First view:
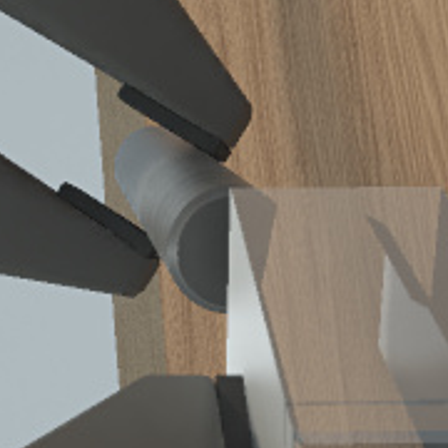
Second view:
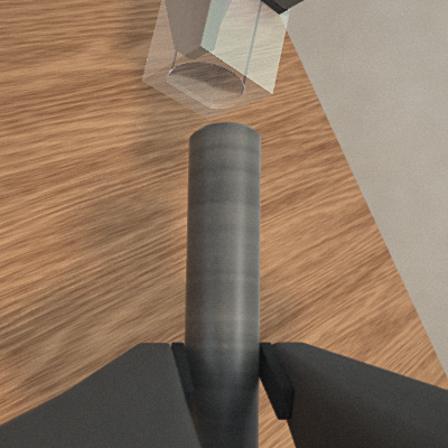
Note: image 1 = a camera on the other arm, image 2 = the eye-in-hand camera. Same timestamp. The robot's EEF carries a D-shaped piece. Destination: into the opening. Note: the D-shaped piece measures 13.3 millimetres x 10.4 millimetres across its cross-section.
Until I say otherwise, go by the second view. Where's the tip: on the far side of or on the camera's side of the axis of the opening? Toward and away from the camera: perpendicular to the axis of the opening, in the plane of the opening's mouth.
camera's side
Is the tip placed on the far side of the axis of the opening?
no
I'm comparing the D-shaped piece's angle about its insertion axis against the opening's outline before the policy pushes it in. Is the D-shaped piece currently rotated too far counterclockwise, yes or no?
Yes.
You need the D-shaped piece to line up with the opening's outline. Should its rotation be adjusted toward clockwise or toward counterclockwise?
It should be adjusted toward clockwise.
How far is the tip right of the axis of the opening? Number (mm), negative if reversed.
+5.6
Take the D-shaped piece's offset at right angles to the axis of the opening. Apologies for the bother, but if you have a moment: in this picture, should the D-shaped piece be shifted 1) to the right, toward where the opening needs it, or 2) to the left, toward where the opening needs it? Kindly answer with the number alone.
2
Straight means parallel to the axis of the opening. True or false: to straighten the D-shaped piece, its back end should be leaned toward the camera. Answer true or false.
true
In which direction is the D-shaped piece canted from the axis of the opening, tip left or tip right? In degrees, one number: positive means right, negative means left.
-11.0
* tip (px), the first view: [232, 252]
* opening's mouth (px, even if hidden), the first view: [330, 285]
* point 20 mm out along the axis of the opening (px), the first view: [302, 215]
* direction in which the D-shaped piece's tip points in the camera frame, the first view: [0.10, 0.21, -0.97]
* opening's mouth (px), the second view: [205, 87]
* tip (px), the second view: [224, 135]
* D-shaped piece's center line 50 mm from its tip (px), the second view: [220, 406]
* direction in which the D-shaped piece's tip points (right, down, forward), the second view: [0.03, -0.99, 0.12]
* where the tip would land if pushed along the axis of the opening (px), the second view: [237, 76]
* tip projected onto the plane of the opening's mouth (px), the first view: [243, 297]
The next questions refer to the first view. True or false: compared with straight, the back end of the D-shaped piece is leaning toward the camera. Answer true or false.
false
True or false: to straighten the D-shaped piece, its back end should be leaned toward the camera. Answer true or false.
true
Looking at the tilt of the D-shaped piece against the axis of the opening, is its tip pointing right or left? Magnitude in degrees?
right, 7.5°
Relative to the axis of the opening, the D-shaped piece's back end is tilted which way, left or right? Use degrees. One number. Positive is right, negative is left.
-7.5
